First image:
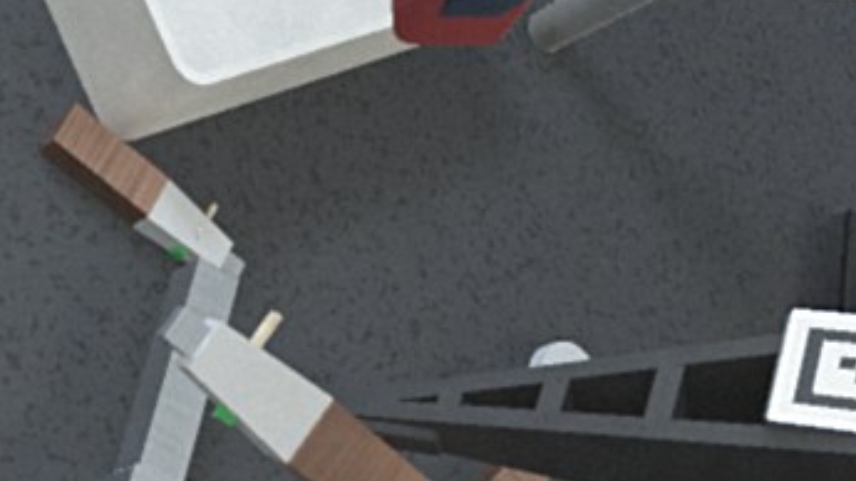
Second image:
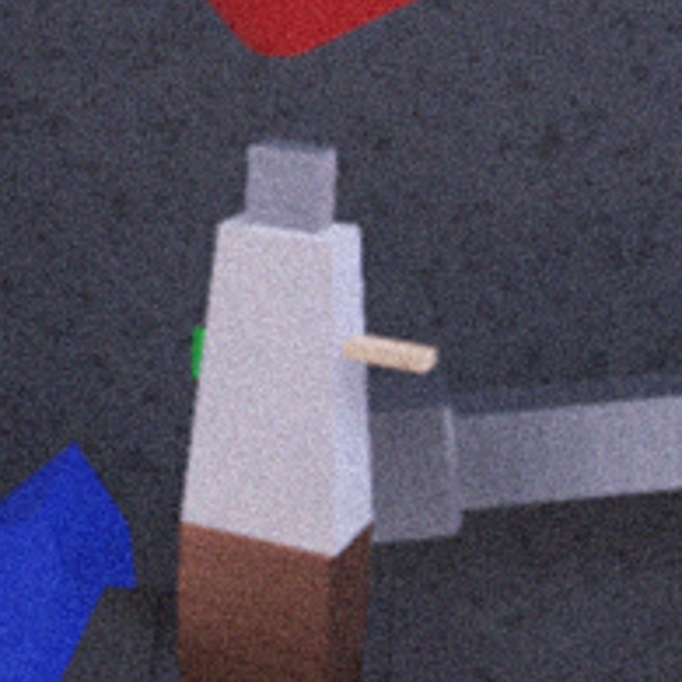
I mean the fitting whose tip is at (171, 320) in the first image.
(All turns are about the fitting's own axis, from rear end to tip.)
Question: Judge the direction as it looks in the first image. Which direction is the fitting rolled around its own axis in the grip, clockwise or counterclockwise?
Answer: Clockwise
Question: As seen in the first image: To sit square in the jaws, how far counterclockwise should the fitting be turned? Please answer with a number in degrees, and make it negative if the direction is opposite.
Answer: 23
